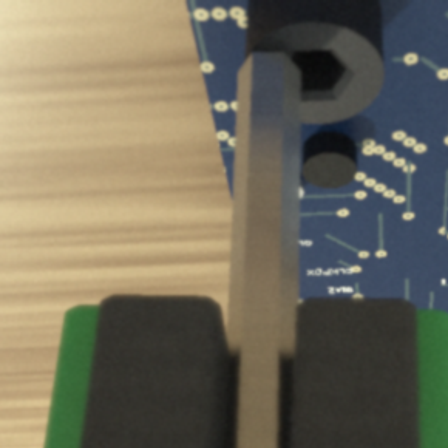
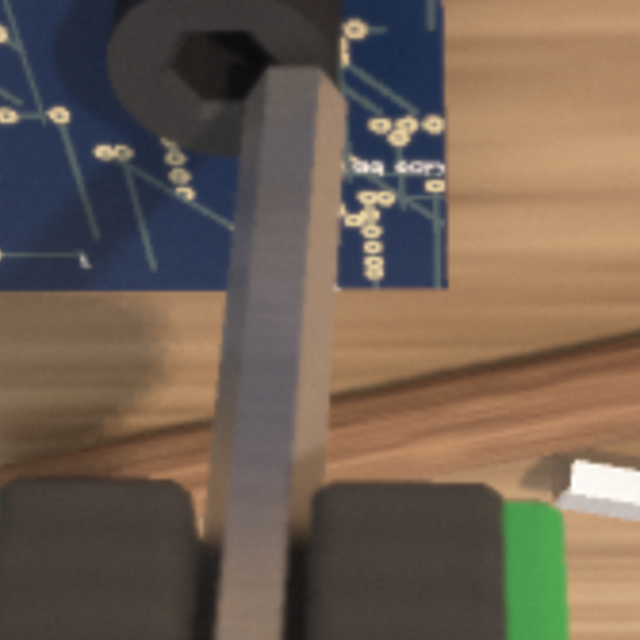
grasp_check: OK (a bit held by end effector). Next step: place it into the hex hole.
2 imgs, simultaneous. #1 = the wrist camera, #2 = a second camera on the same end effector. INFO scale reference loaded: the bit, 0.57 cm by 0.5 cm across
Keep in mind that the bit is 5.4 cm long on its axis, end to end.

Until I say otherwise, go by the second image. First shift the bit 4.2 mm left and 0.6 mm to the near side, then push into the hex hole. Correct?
Not yet. Swing the bit's tail end 2.0° to the far side, pivoting on its tip. Turn it 3.2° counterclockwise, as seen from its tail end. Then make that move, and push it straight in.

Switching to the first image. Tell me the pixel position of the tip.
(269, 69)

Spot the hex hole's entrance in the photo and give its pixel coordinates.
(314, 76)

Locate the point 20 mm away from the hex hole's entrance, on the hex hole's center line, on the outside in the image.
(313, 254)

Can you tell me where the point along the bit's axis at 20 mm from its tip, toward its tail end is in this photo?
(264, 253)

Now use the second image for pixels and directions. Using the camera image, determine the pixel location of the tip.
(296, 96)

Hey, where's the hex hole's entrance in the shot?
(223, 76)

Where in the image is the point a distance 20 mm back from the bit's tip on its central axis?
(274, 379)

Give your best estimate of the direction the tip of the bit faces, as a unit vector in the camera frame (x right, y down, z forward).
[0.03, -0.87, 0.49]

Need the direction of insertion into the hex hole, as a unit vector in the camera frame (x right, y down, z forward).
[0.03, -0.89, 0.46]

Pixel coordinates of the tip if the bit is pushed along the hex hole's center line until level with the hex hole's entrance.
(296, 93)

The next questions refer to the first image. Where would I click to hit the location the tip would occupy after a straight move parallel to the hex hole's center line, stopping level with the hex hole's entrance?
(269, 67)

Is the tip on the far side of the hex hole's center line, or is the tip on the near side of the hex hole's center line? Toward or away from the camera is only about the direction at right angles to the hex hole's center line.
Near side

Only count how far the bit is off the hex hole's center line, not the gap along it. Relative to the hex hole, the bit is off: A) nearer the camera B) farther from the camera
A
